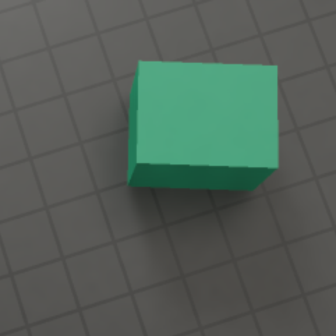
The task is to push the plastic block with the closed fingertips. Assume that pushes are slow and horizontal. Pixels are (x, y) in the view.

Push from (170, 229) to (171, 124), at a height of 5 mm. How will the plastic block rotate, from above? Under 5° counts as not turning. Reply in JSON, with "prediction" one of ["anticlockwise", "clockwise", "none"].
{"prediction": "clockwise"}
